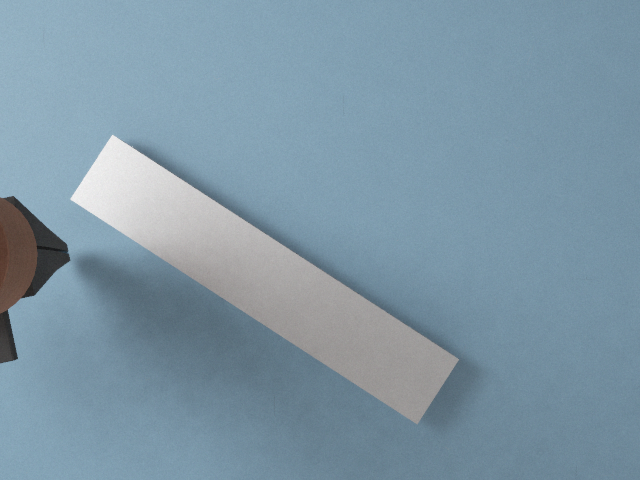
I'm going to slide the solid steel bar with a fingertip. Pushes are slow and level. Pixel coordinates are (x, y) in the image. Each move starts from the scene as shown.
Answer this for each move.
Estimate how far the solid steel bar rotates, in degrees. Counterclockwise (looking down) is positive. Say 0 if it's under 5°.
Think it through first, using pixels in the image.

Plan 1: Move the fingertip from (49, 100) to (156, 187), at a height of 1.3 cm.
Center of mass: (265, 278)
Looking along the push, its line passes 0.1 cm left of the center of mass.
That leaves almost no lever to turn it.
Answer: 0

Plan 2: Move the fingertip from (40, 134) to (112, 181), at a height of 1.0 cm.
Center of mass: (265, 278)
Looking along the push, its line passes 0.1 cm right of the center of mass.
That leaves almost no lever to turn it.
Answer: 0
